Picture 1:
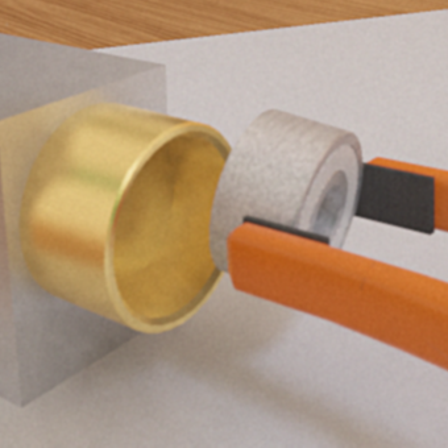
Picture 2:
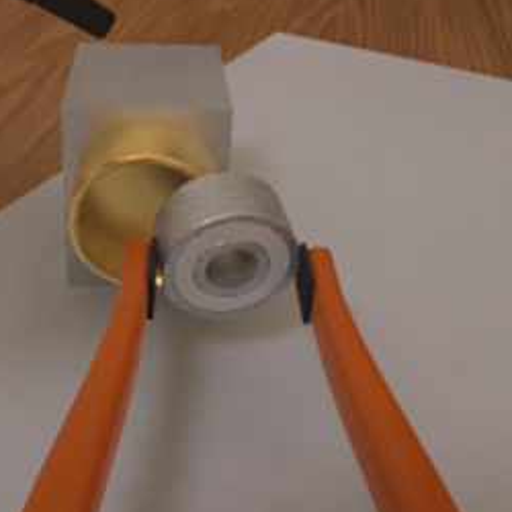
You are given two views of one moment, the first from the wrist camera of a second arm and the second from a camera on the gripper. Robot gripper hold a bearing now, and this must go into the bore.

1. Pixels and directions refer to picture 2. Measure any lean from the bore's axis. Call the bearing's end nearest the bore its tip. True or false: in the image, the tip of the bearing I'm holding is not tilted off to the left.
False
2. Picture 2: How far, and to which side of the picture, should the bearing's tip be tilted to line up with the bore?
6.9° to the right
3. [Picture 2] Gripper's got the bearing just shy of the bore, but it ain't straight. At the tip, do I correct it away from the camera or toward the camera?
Away
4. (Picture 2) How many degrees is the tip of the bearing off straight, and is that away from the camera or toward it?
8.5°, toward the camera
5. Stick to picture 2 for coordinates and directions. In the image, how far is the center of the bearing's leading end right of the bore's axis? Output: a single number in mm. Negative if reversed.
15.1
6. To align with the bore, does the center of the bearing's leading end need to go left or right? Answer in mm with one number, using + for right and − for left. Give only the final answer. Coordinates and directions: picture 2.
-15.1
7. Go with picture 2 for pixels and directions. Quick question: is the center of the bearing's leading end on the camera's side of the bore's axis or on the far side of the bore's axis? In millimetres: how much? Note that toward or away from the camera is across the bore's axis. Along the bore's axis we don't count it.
camera's side, 0.4 mm
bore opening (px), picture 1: (180, 228)
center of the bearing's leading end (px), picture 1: (253, 190)
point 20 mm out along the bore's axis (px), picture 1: (291, 263)
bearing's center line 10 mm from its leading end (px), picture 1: (309, 210)
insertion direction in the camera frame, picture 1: [-0.77, -0.16, 0.61]
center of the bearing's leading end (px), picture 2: (218, 226)
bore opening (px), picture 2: (145, 226)
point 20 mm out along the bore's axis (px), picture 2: (144, 281)
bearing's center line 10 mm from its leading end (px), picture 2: (228, 258)
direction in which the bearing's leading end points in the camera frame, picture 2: [-0.17, -0.50, 0.85]
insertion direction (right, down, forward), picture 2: [-0.04, -0.38, 0.92]
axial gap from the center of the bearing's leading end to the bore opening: 2.7 mm
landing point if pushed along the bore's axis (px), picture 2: (218, 220)
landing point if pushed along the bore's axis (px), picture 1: (239, 187)
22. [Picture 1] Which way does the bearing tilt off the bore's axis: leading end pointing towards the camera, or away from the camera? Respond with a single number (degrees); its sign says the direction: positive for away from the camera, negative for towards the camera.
-10.5
